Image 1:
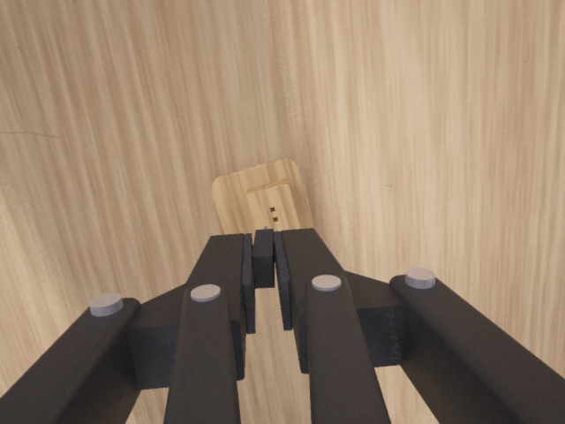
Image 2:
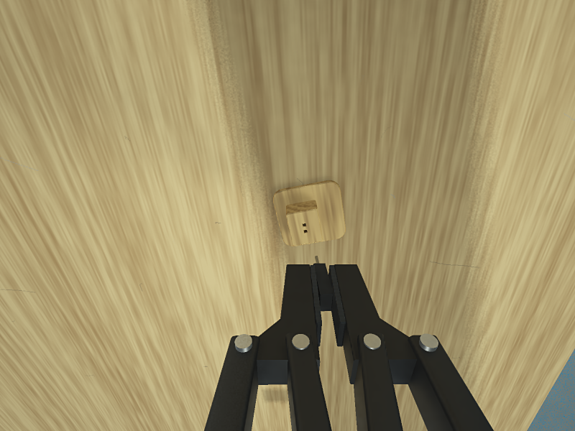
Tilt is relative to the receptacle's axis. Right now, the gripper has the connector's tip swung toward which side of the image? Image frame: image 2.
Left
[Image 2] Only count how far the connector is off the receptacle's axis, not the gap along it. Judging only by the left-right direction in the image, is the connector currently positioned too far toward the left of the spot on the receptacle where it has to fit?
No
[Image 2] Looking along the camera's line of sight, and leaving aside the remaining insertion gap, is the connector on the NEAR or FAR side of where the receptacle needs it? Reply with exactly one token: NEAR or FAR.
FAR
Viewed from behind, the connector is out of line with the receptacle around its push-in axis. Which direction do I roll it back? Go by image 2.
Counterclockwise
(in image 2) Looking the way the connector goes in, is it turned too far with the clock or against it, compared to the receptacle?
With it
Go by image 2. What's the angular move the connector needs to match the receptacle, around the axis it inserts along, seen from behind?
12 degrees counterclockwise
